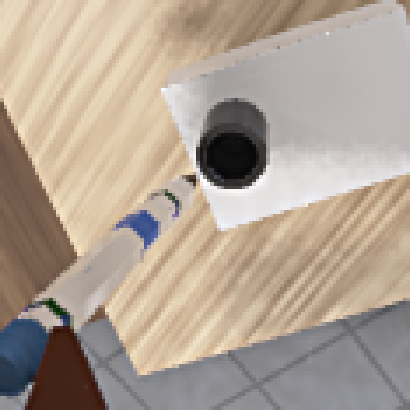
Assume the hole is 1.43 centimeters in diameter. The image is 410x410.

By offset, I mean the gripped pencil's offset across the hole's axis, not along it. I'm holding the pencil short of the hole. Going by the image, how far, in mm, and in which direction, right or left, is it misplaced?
8.5 mm, left
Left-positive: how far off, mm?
8.5 mm
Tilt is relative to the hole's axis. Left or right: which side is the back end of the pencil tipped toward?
Left
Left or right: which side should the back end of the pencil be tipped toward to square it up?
Right
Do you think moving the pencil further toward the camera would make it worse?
No
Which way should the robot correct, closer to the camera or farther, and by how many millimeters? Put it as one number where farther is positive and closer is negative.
-6.7 mm
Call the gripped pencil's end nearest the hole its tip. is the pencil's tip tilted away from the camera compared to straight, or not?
yes
